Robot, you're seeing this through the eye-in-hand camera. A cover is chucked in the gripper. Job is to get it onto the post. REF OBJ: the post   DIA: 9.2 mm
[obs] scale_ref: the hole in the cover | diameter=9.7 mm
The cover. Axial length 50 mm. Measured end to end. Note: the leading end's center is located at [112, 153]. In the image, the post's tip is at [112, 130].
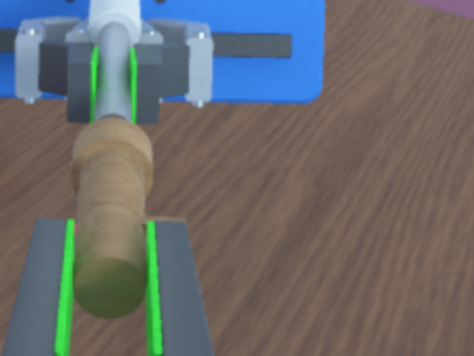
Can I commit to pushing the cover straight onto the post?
Yes. It's lined up and straight, so guide it straight on.
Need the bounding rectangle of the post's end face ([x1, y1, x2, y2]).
[93, 113, 131, 147]
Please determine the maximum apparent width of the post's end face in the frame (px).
38 px
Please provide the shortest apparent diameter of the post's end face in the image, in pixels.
34 px
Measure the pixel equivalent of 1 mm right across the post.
4.2
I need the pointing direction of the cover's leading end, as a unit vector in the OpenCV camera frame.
[0.02, -0.33, 0.94]
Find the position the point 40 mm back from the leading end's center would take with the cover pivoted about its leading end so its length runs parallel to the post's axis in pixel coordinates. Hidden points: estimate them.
[110, 256]
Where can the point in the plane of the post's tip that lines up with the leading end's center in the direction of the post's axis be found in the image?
[112, 130]
